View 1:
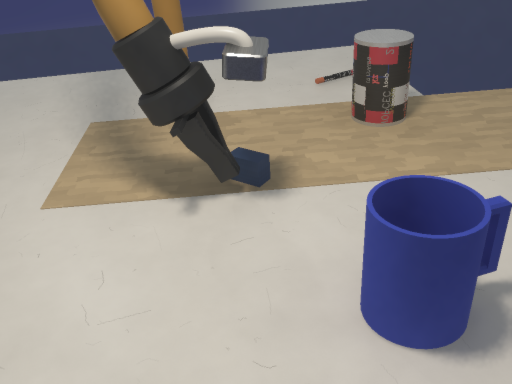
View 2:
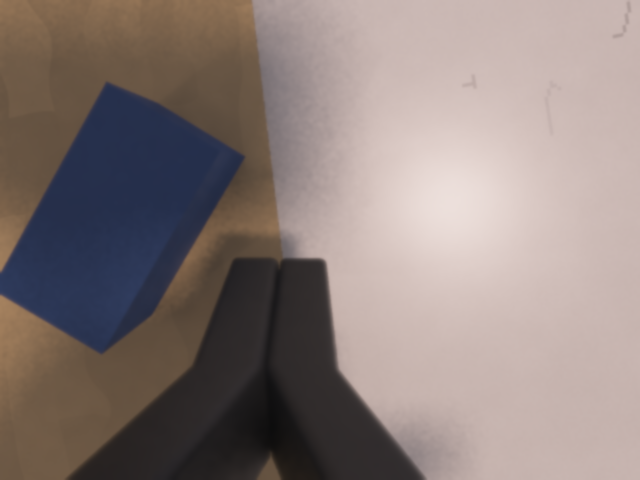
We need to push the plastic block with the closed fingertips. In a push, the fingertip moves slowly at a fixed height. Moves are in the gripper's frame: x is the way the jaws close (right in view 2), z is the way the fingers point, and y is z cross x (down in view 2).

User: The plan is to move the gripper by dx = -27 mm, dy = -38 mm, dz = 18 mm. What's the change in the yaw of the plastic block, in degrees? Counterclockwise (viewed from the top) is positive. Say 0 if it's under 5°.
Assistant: 42
